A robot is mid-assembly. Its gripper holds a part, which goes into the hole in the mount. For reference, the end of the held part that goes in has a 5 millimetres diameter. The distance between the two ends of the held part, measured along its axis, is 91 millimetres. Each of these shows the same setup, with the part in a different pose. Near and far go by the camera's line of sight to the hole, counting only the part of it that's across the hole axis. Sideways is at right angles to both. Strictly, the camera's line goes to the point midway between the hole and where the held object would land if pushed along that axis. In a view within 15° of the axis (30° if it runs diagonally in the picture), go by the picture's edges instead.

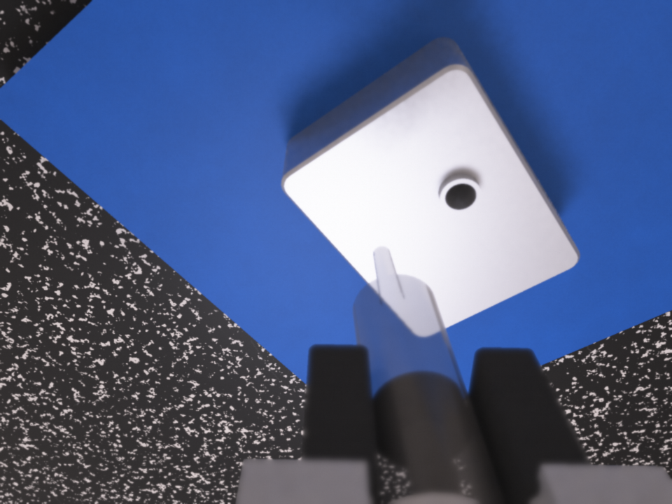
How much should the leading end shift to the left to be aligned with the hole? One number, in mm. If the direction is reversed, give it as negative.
-21.6
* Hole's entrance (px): [460, 196]
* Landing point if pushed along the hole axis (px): [375, 196]
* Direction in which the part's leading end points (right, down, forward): [-0.05, -0.51, 0.86]

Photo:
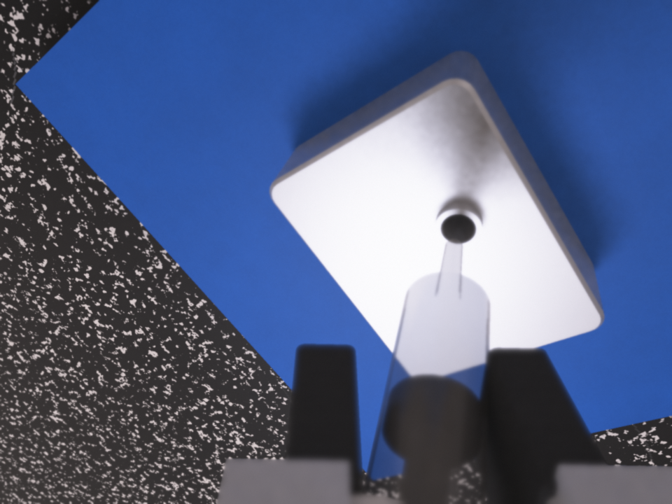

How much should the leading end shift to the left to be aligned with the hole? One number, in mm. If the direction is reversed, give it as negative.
-0.5
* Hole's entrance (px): [458, 229]
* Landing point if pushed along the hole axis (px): [455, 230]
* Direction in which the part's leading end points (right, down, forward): [0.24, -0.55, 0.80]

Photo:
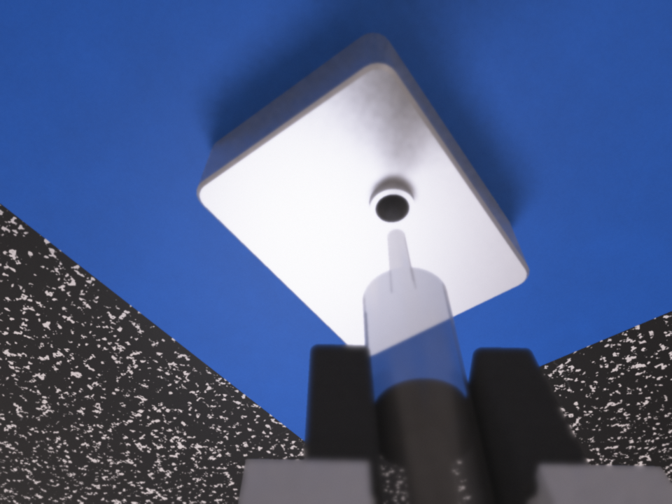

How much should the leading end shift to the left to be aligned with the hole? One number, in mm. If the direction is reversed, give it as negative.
0.0
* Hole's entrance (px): [392, 208]
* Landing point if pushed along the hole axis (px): [392, 208]
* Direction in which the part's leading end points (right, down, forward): [0.01, -0.61, 0.79]

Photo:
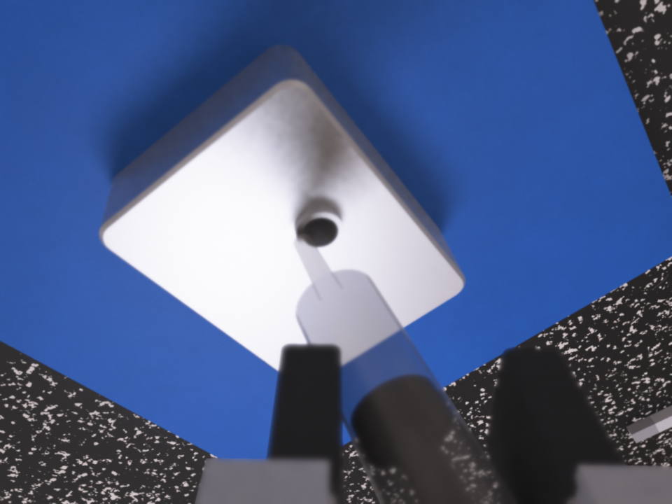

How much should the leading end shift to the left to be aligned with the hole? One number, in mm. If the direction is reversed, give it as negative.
-4.4
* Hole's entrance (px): [320, 232]
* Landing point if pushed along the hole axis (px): [301, 237]
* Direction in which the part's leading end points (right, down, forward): [-0.35, -0.58, 0.74]

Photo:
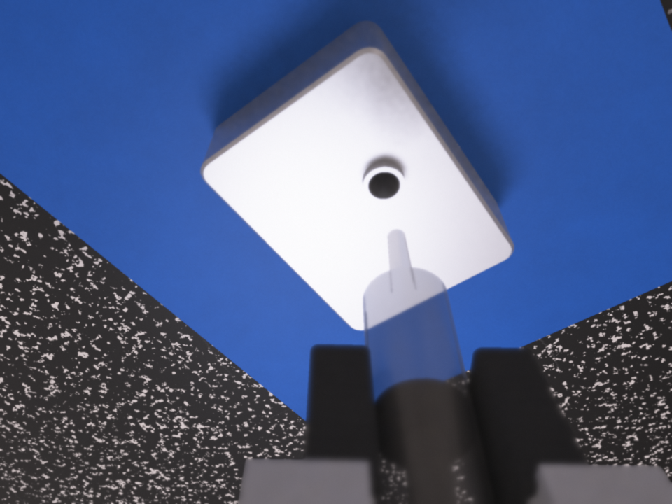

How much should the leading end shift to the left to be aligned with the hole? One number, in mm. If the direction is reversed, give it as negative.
1.3
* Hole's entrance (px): [384, 185]
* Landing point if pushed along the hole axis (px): [389, 184]
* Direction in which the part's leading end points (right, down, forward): [0.01, -0.61, 0.79]

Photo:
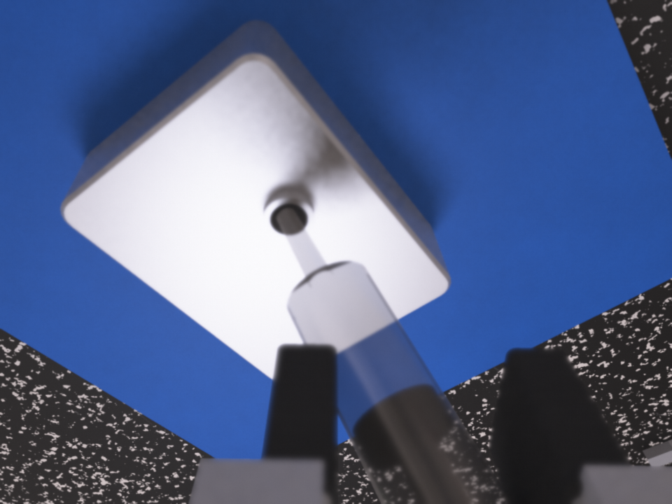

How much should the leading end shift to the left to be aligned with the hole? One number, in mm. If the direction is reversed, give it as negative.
-0.6
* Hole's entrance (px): [289, 219]
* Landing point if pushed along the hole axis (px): [285, 212]
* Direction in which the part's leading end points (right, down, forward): [-0.42, -0.71, 0.57]

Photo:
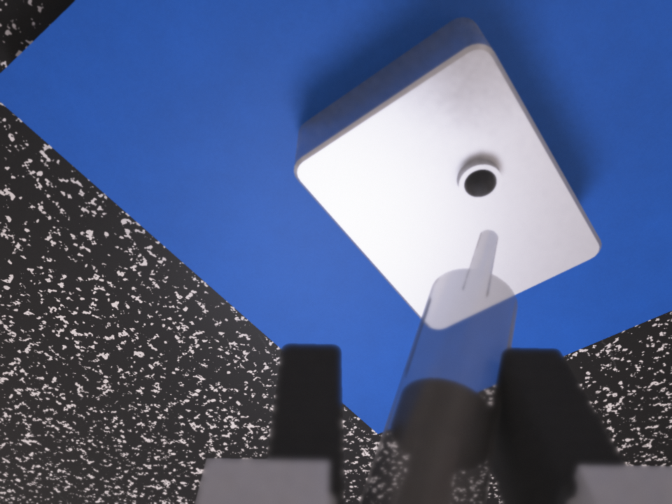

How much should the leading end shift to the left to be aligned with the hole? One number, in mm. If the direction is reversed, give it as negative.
-2.4
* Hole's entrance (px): [480, 183]
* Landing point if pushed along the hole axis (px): [468, 179]
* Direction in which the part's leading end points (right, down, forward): [0.34, -0.60, 0.72]

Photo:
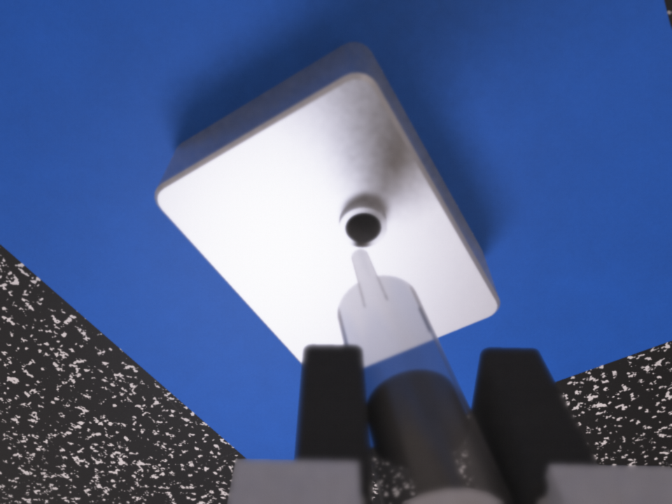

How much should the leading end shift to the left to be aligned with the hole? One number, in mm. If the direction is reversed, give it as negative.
-1.2
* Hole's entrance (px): [363, 228]
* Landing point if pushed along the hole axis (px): [359, 250]
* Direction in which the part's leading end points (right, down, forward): [-0.13, -0.50, 0.86]
